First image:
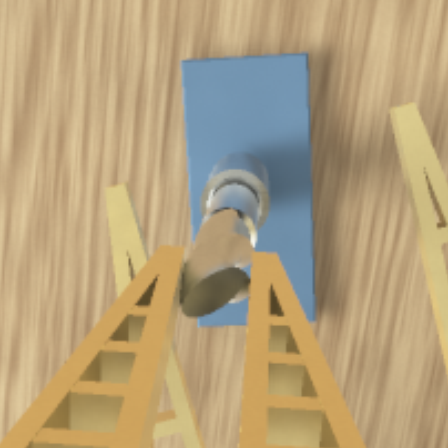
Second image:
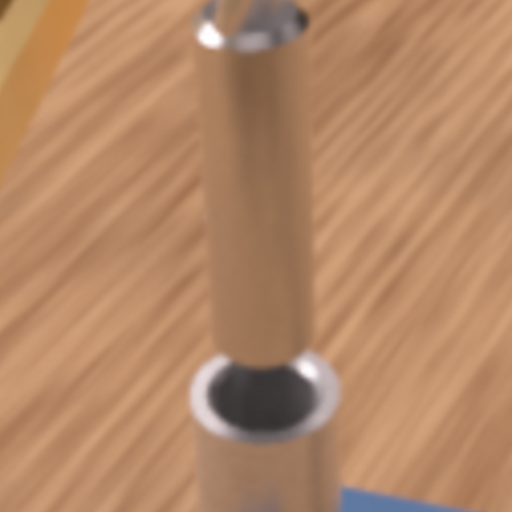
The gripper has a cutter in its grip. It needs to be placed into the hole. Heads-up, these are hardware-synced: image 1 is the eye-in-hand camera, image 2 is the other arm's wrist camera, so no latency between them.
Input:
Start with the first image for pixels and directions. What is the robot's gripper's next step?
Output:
It's lined up and straight, so guide it straight in.
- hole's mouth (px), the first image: [235, 204]
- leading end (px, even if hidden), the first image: [234, 208]
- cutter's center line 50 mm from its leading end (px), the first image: [224, 250]
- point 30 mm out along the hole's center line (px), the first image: [230, 226]
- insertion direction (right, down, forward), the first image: [0.04, -0.30, 0.95]
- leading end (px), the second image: [264, 341]
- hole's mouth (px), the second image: [265, 391]
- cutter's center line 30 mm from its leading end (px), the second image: [253, 82]
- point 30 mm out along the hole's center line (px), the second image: [256, 145]
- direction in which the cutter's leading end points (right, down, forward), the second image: [0.00, 0.86, 0.51]
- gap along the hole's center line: 6.6 mm
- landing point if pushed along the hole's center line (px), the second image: [266, 391]
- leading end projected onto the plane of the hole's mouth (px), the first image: [235, 204]
